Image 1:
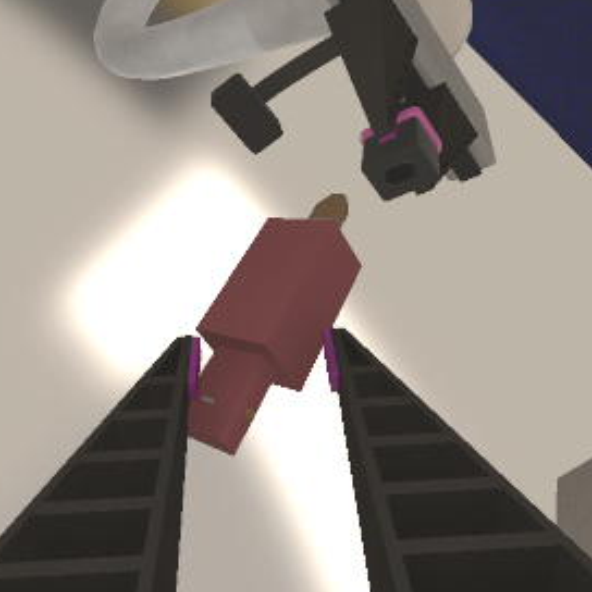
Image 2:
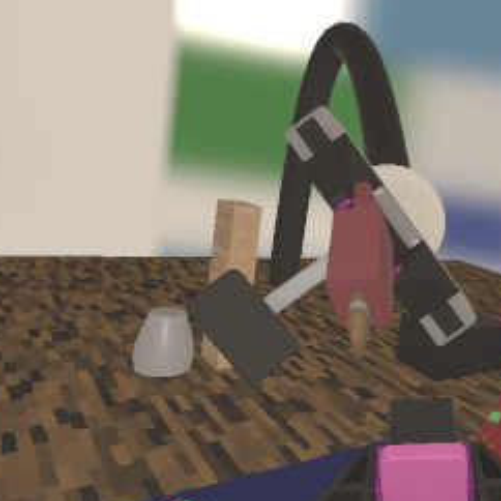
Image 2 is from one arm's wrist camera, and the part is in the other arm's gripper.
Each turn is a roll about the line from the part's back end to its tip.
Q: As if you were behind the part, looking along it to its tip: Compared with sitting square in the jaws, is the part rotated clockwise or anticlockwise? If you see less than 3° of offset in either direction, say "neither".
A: anticlockwise
